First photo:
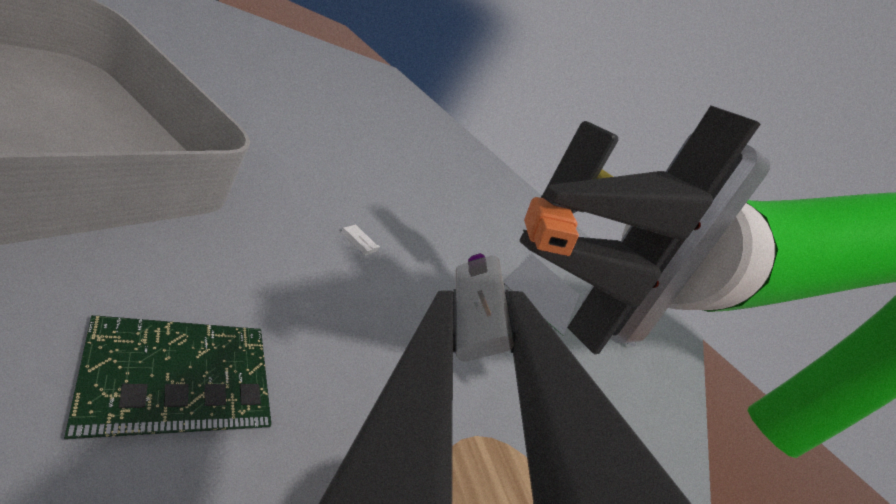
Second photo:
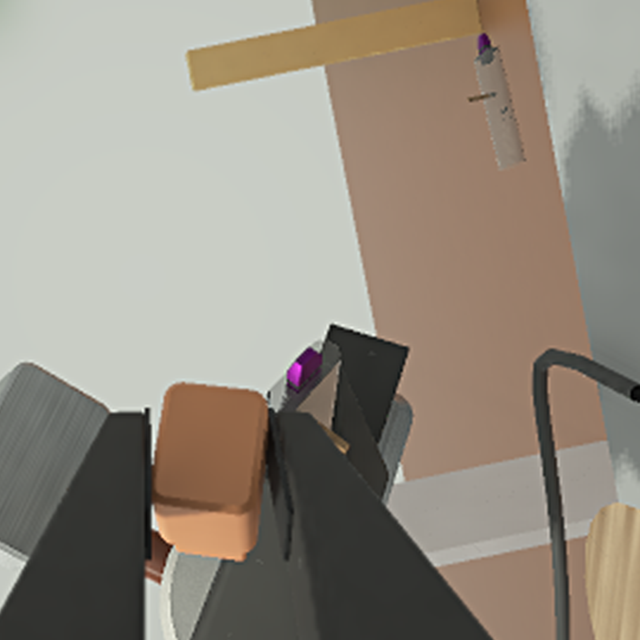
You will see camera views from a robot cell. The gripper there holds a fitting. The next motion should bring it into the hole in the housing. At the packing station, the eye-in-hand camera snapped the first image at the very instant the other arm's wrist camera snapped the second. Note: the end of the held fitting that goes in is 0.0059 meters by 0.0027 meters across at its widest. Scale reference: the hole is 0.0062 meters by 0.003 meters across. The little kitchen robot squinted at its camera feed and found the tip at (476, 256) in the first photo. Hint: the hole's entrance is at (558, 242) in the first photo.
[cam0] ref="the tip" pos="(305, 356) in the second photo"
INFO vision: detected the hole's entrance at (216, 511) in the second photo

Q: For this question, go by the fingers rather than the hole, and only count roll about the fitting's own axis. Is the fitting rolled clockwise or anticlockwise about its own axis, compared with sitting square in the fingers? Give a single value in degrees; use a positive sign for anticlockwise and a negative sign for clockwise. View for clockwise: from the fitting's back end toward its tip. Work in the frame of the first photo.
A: 20
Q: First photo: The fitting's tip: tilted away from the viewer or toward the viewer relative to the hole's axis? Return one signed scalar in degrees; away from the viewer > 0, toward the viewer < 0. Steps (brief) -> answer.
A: Tip at (476, 256)
30 mm back along its center line: (481, 309)
If it were straight, that would be at (481, 309)
The difference has a component of 0.0 px toward the viewer
At about 2.77 px/mm, that's 0.0 / 2.77 = 0.0 mm
Its back end leans asin(0.0 / 30) = 0° that way
=> 0
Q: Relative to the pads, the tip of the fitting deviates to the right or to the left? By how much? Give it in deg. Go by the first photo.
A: 0°
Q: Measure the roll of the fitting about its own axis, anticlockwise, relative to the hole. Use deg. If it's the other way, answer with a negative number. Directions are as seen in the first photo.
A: 33
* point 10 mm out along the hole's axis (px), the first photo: (564, 256)
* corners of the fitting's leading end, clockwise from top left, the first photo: (471, 255), (480, 252), (482, 256), (472, 259)
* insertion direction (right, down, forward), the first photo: [0.01, -0.51, 0.86]
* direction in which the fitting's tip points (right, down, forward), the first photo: [0.01, -0.51, 0.86]
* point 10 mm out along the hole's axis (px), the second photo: (219, 534)
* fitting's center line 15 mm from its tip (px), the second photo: (302, 398)
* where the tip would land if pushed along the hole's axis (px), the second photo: (306, 341)
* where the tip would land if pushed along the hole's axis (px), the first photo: (476, 249)
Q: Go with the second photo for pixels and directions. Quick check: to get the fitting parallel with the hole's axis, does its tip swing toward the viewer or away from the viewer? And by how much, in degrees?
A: 0°
